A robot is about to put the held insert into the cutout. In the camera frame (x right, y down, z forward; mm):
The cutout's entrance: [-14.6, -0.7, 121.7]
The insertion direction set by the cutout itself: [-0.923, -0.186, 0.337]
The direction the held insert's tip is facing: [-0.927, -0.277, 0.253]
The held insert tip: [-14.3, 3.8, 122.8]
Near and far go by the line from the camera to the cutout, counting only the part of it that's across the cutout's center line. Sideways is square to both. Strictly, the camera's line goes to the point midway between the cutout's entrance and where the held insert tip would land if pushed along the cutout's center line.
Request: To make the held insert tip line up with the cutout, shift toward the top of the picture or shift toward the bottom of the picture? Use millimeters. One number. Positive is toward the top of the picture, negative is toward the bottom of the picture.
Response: 4.3

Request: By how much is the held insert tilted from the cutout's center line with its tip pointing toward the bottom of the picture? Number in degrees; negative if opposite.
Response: -5

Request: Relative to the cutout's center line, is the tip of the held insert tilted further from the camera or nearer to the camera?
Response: nearer

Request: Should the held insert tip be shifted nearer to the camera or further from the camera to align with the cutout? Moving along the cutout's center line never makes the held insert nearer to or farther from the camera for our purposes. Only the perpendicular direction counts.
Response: nearer
